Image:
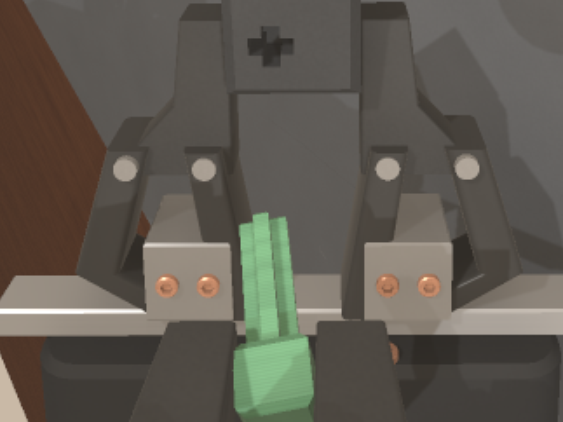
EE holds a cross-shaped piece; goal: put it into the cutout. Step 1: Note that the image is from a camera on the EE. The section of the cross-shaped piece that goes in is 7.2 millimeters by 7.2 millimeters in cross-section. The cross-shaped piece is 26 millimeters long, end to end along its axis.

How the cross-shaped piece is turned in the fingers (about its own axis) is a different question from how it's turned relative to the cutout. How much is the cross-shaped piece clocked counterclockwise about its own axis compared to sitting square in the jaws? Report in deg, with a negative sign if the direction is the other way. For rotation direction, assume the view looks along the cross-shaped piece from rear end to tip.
+4
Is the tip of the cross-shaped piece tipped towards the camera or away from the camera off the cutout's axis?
Towards
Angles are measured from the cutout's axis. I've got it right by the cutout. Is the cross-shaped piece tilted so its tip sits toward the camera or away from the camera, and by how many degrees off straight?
Tip toward the camera, 24°
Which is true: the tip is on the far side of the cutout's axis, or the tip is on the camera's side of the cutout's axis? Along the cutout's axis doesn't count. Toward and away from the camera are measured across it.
Far side
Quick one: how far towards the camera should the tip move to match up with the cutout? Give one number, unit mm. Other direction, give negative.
+17
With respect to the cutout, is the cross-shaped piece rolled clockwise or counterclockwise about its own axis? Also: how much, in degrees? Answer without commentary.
Counterclockwise, 6 degrees
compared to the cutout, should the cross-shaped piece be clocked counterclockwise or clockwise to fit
clockwise
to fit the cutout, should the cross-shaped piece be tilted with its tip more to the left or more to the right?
right
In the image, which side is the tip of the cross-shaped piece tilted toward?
Left
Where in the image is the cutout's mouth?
[270, 46]
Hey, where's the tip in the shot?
[263, 222]
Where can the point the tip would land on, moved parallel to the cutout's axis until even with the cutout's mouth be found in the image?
[275, 131]
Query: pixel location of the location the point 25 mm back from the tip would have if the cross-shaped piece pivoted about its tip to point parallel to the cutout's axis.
[245, 364]
